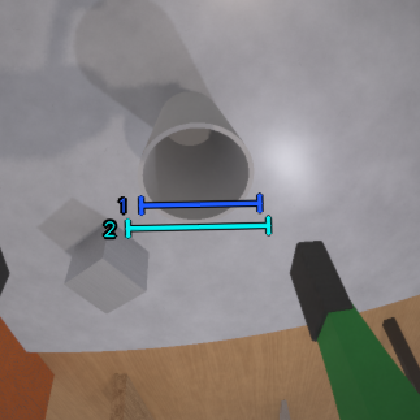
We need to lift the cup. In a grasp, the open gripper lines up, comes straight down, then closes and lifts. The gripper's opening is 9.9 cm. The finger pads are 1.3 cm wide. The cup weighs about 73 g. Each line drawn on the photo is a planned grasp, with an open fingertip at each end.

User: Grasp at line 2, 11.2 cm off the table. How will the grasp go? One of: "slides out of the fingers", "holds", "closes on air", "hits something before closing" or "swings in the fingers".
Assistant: closes on air
